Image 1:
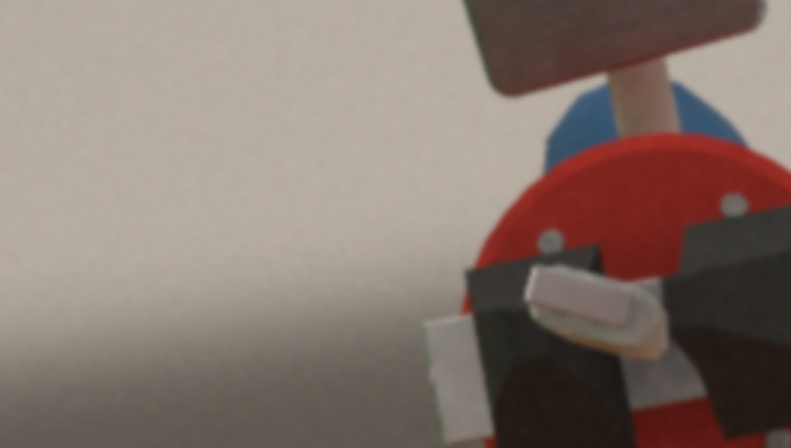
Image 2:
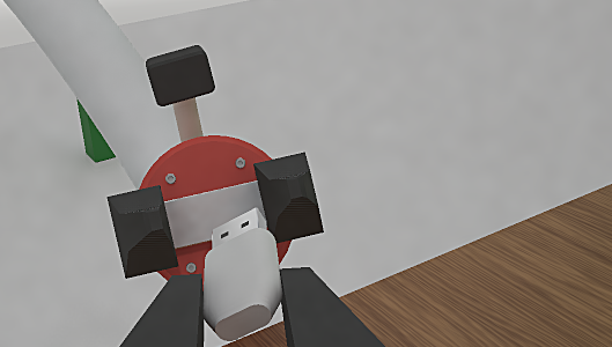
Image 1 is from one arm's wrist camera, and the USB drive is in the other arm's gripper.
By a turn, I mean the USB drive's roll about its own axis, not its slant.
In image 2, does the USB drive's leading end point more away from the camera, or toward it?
away

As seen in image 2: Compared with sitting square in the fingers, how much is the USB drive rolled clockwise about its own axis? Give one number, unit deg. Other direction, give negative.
-26

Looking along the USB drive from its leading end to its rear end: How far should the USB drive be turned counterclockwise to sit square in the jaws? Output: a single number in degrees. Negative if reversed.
+26

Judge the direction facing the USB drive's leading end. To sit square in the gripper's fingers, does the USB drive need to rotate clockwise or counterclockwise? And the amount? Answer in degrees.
26° counterclockwise
